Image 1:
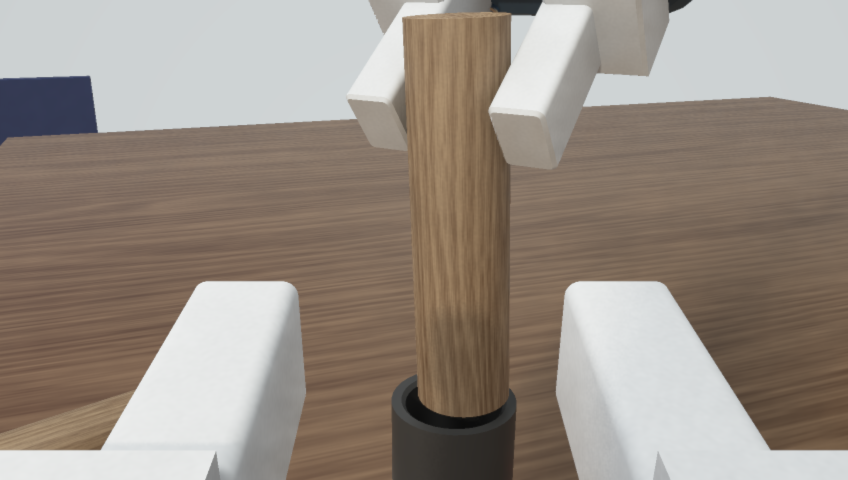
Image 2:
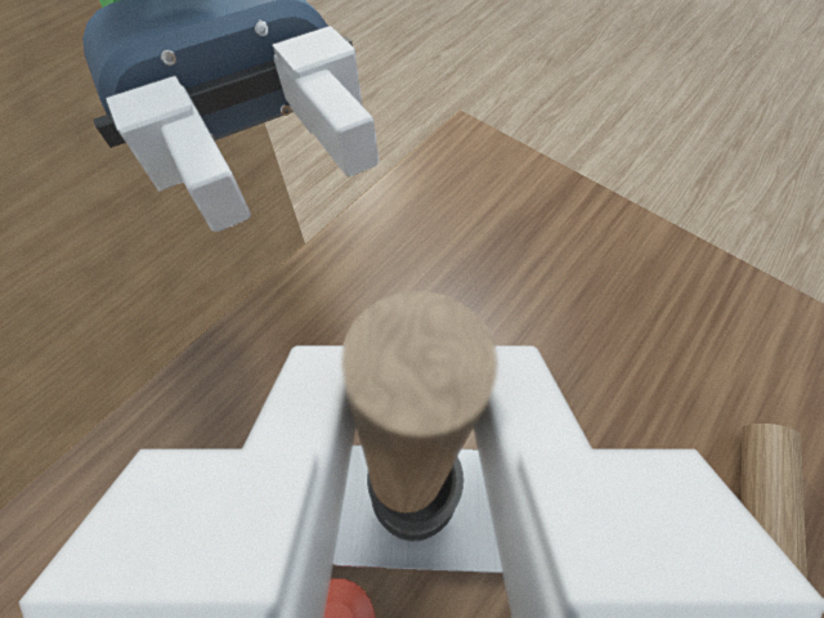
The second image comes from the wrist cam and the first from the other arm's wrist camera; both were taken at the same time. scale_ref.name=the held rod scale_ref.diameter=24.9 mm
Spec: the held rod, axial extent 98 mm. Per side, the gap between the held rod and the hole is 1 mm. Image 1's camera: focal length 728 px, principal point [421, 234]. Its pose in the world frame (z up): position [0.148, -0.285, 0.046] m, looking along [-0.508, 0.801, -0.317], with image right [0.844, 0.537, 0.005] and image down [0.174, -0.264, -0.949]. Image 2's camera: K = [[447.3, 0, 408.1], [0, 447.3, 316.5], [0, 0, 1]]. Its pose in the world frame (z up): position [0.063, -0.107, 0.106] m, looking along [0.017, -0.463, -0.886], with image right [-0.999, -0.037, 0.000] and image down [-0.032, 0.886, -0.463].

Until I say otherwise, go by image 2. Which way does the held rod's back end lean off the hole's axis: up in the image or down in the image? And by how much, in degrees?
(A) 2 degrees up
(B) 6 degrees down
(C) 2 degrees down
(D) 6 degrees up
A
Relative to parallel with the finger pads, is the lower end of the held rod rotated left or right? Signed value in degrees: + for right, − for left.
-1
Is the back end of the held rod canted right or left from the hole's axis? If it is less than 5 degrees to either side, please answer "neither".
neither
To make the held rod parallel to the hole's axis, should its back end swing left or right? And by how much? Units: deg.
1 degree left
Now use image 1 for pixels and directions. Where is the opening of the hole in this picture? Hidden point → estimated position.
[453, 399]
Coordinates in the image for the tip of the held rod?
[463, 391]
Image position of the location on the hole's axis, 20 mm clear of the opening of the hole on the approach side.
[455, 333]
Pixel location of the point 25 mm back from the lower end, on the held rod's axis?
[461, 308]
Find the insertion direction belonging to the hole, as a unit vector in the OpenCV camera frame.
[-0.01, 0.95, 0.32]
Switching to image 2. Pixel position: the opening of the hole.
[415, 477]
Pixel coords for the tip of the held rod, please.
[406, 474]
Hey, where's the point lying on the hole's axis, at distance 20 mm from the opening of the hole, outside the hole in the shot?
[416, 468]
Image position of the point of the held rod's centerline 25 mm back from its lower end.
[408, 458]
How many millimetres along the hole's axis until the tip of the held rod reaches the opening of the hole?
3.8 mm
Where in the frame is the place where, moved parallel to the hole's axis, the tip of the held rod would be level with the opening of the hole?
[406, 475]
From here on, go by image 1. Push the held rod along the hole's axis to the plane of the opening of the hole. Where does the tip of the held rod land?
[463, 403]
